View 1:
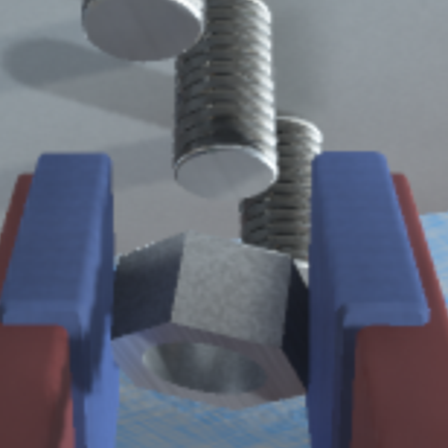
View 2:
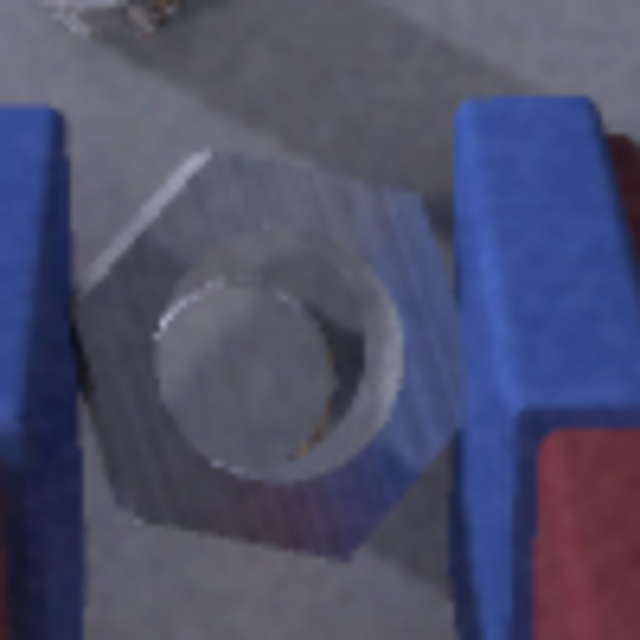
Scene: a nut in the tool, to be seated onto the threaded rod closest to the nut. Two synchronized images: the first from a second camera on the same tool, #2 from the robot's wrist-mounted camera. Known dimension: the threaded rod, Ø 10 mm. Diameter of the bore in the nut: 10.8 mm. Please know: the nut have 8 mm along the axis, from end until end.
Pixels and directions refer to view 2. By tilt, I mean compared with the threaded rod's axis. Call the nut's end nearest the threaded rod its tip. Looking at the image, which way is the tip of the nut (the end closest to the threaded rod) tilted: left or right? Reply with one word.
left

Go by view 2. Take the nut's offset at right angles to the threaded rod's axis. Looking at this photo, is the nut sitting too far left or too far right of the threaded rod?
It's sitting too far right.

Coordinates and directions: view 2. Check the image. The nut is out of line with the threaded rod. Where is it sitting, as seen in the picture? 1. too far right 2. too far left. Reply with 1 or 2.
1

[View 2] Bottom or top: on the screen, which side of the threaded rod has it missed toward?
top

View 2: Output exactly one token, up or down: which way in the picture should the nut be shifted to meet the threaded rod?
down

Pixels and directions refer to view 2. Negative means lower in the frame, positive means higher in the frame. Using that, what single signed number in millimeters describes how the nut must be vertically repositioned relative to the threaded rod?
-1.9 mm
